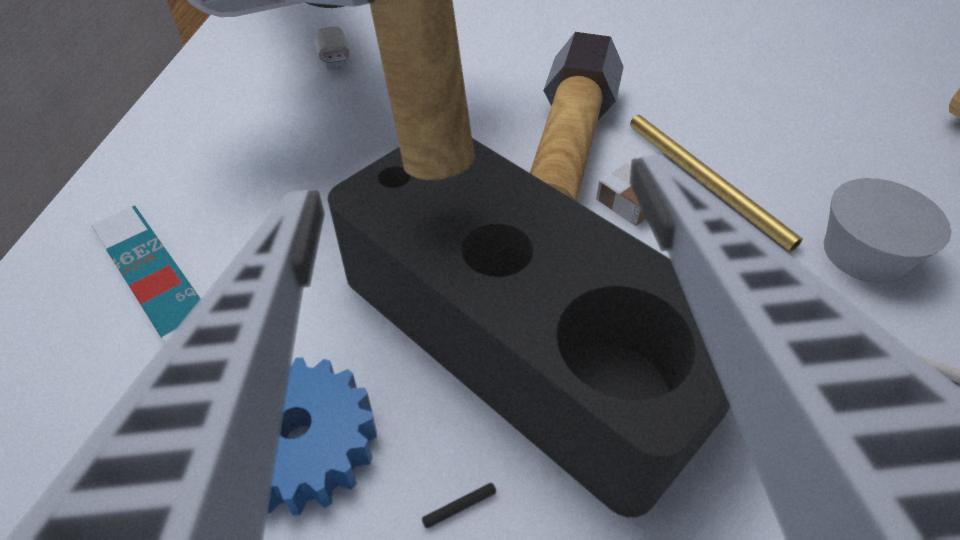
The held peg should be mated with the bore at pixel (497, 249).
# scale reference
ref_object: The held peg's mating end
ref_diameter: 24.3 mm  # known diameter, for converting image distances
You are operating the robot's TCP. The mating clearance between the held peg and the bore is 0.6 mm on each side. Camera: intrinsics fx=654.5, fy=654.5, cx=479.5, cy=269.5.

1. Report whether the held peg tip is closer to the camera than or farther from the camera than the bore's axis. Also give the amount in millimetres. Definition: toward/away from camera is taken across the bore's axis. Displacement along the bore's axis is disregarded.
farther, 16.9 mm
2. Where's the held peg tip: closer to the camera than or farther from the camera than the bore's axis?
farther
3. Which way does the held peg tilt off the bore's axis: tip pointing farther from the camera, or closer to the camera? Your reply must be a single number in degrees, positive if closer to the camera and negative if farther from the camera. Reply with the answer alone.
15
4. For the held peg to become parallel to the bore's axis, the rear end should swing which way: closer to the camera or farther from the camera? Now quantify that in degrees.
closer, 15°
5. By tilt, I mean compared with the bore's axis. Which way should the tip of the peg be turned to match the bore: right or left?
Left
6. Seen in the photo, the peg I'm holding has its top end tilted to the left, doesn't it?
Yes
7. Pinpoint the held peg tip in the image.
[439, 165]
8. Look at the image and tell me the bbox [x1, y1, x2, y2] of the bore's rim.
[461, 223, 533, 276]
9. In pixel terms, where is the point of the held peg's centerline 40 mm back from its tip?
[419, 46]
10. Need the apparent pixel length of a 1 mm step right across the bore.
2.8
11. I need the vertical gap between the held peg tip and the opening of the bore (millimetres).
24.5 mm
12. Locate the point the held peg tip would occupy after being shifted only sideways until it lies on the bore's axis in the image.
[498, 198]
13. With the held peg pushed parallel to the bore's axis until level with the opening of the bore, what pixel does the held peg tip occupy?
[442, 216]
